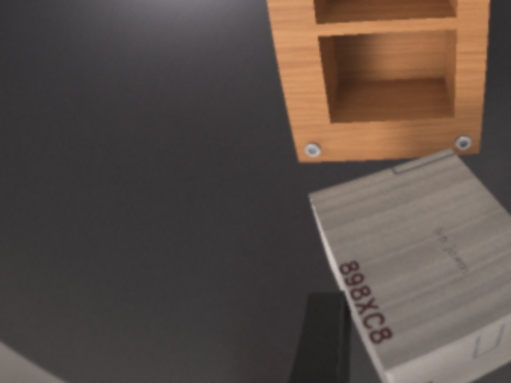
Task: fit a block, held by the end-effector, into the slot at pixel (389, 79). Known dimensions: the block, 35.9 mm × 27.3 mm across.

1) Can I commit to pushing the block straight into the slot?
Not yet. Swing the block's rear end 22 degrees left, pivoting on its leading end. Move the block 1 mm right and 23 mm to the near side. Then guide it straight in.

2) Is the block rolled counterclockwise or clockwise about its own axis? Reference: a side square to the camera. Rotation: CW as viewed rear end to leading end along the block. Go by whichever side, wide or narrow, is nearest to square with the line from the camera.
Clockwise
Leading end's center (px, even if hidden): [386, 207]
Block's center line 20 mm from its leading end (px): [420, 265]
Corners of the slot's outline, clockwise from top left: [317, 36], [456, 29], [454, 117], [330, 123]
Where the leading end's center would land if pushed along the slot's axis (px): [385, 144]
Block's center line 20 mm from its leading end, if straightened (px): [387, 271]
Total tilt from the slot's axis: 22 degrees
